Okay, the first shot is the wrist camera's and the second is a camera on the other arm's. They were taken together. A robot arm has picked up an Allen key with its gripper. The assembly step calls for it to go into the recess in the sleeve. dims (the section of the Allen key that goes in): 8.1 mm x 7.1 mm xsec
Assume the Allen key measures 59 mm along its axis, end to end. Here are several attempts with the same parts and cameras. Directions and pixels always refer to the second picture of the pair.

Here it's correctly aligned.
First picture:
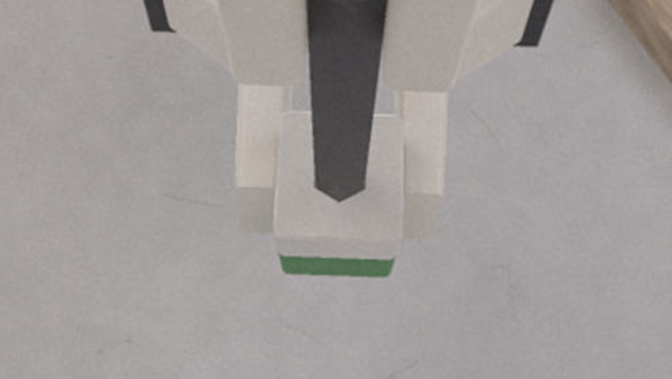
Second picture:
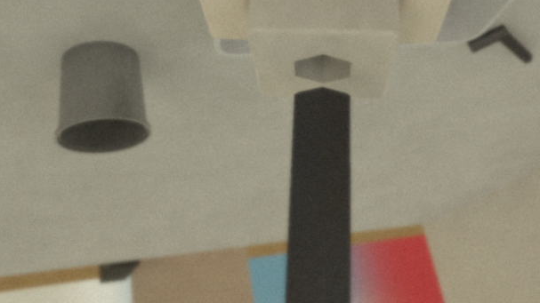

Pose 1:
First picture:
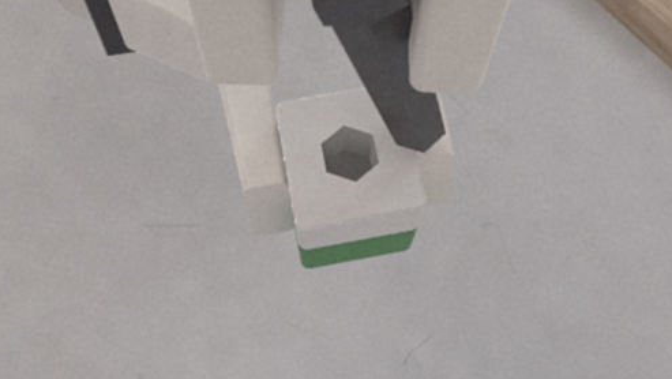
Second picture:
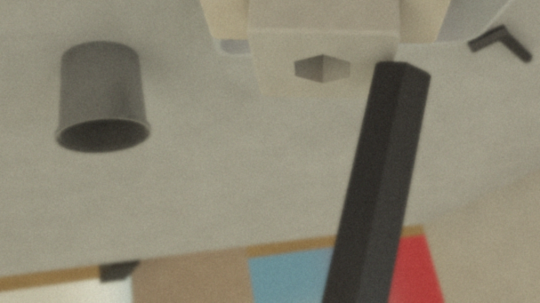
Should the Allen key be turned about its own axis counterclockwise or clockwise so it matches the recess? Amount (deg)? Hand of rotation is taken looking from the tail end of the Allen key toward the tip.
0 degrees
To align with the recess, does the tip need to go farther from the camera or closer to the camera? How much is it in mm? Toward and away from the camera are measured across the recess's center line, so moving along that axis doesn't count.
Farther, 1.0 mm
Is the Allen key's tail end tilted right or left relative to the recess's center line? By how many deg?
Left, 13 degrees
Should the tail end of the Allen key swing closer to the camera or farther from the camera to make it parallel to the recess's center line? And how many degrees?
Closer, 5 degrees
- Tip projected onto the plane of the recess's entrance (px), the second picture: (401, 64)

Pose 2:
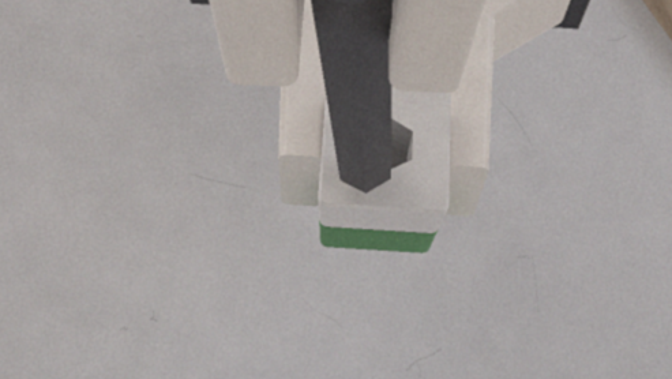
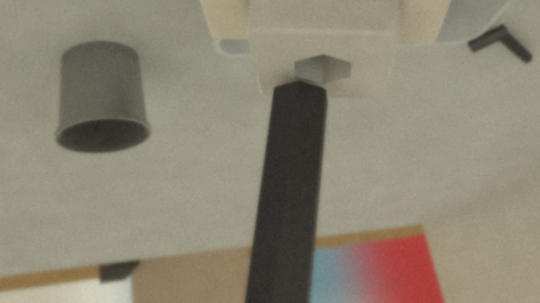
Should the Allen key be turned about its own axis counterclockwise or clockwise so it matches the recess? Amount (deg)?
Clockwise, 5 degrees
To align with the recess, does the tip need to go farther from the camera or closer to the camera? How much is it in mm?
Closer, 4.2 mm
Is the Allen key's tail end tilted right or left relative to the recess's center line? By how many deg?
Left, 4 degrees
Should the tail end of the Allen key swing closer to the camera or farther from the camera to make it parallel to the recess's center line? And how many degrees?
0 degrees
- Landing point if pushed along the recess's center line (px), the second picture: (302, 82)

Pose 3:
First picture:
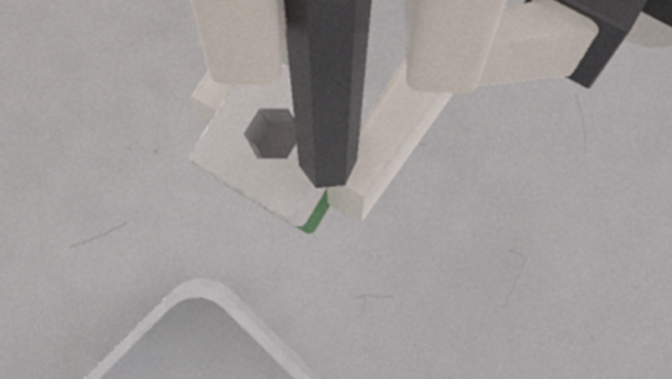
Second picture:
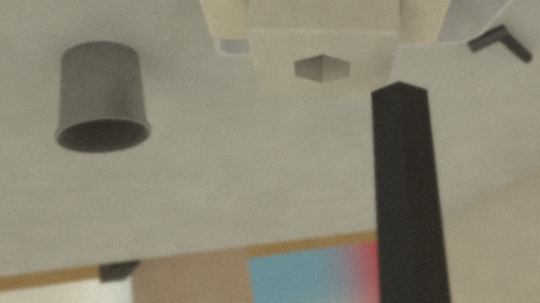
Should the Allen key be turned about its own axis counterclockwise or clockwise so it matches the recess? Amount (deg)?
Clockwise, 7 degrees
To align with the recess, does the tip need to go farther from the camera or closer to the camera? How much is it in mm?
Closer, 0.9 mm
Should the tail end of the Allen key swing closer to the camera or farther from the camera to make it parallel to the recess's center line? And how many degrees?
Farther, 12 degrees
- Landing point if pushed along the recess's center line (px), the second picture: (397, 71)
